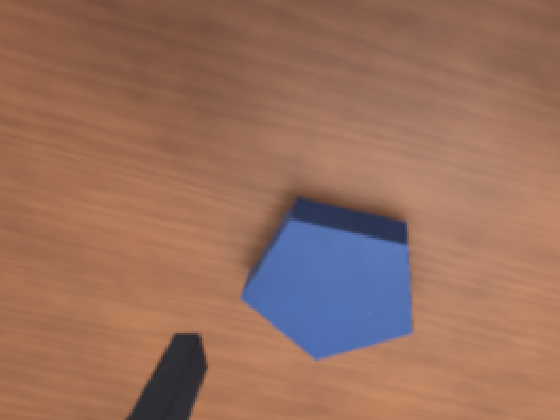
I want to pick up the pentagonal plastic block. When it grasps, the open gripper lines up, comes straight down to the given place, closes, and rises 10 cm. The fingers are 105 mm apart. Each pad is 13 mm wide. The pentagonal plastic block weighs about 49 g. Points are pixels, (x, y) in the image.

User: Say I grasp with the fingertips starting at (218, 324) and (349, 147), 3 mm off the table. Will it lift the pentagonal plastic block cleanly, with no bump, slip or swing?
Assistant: Yes
